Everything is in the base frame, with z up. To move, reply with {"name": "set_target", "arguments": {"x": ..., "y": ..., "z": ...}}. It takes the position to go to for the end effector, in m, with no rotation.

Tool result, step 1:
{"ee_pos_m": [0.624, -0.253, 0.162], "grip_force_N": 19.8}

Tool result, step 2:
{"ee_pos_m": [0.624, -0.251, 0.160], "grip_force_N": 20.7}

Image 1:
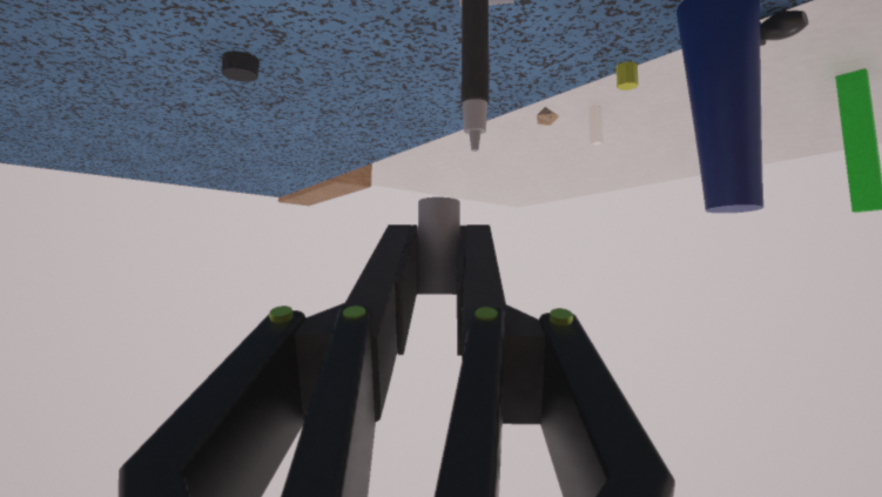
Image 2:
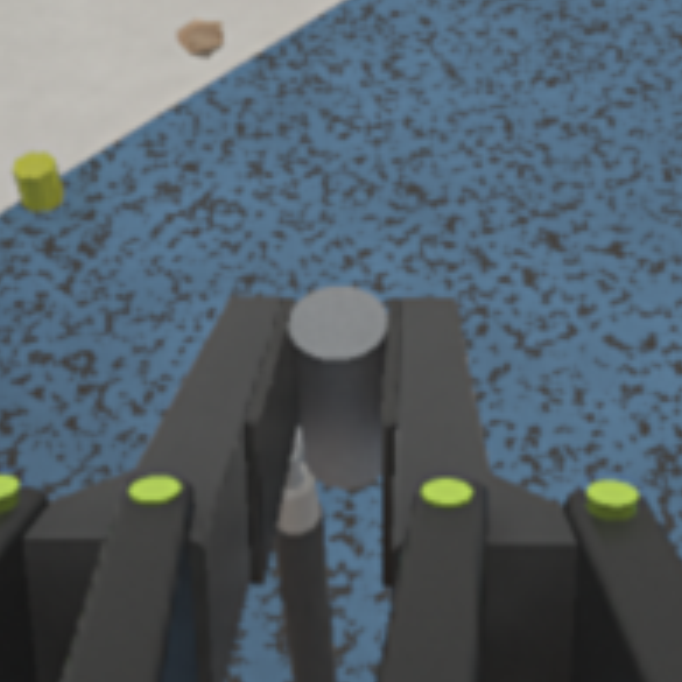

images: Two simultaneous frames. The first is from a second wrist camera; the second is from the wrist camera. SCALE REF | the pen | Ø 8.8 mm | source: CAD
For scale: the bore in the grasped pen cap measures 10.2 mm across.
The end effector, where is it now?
[0.624, -0.251, 0.160]
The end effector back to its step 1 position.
{"name": "set_target", "arguments": {"x": 0.624, "y": -0.253, "z": 0.162}}
